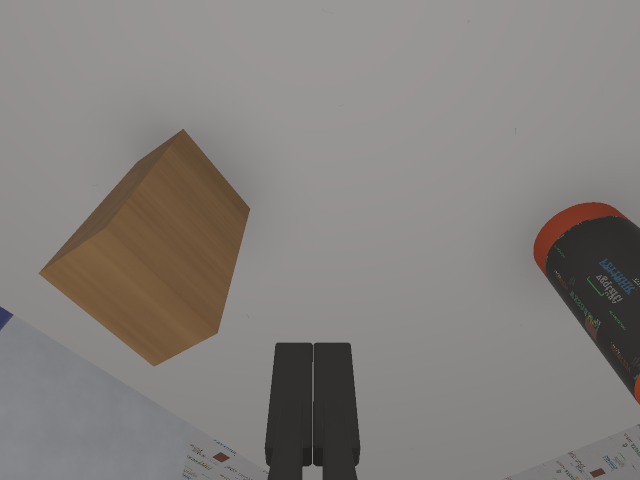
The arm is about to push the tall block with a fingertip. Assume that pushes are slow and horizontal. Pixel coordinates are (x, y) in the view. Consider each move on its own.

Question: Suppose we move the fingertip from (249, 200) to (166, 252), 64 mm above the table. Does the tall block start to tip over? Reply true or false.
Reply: true

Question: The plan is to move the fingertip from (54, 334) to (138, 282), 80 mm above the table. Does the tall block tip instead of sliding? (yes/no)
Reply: yes
